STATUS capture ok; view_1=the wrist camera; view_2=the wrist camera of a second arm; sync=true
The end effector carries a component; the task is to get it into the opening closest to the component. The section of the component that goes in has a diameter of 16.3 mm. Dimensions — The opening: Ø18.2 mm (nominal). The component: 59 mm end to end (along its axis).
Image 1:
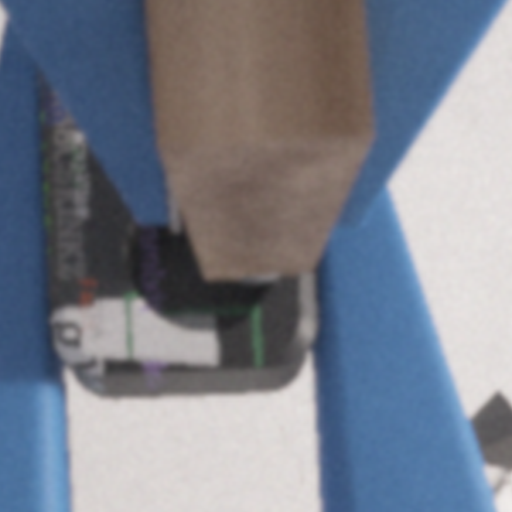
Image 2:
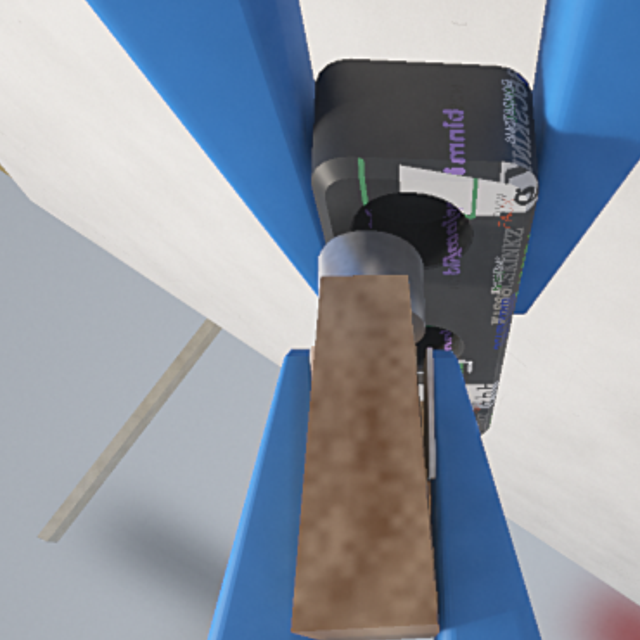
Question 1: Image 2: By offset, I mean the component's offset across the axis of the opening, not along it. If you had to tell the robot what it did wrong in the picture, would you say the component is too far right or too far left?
I'd say it's too far left.
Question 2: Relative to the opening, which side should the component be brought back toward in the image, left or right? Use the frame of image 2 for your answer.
Right
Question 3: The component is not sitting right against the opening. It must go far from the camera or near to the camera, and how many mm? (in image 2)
Near to the camera, by 4.6 mm.
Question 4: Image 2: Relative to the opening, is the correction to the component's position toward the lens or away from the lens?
Toward the lens
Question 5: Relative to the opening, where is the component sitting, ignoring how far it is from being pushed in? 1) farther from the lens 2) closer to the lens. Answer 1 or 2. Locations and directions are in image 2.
1
